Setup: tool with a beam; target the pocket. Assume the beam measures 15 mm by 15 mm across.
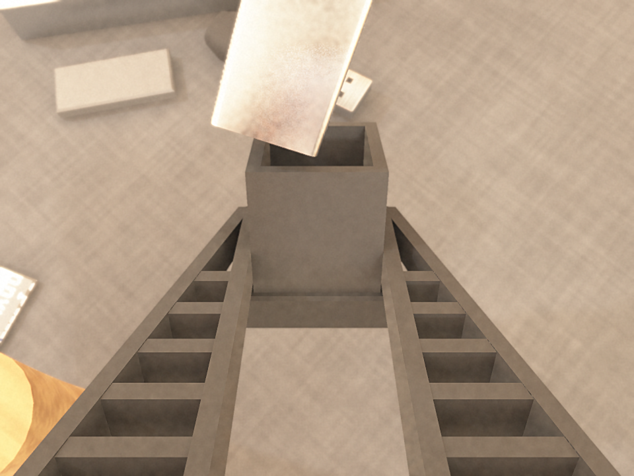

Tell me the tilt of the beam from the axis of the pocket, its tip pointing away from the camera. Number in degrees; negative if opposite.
-1

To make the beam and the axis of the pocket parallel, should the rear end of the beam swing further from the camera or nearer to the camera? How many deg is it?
1 degree nearer

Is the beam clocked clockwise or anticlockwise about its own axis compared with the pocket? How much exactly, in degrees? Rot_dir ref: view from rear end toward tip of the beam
1 degree anticlockwise

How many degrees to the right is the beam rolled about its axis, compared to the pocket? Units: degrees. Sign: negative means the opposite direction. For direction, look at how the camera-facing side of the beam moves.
1

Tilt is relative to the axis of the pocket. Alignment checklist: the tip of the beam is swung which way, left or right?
left

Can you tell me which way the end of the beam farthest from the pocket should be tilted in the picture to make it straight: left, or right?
Left

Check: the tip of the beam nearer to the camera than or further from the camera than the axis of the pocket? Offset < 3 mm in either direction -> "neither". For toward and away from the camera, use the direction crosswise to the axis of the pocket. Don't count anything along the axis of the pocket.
Nearer

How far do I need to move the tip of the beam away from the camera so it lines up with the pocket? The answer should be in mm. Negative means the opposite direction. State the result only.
4

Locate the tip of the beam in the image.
(267, 123)

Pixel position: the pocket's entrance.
(317, 144)

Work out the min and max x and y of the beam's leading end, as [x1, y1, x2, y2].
[208, 92, 317, 158]

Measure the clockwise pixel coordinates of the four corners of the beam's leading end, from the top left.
(223, 92), (315, 122), (317, 158), (208, 123)

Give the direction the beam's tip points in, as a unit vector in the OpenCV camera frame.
[-0.32, 0.82, 0.46]

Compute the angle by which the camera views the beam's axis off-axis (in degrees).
72

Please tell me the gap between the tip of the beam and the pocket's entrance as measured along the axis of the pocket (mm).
5

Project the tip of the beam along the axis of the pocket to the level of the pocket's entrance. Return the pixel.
(269, 155)
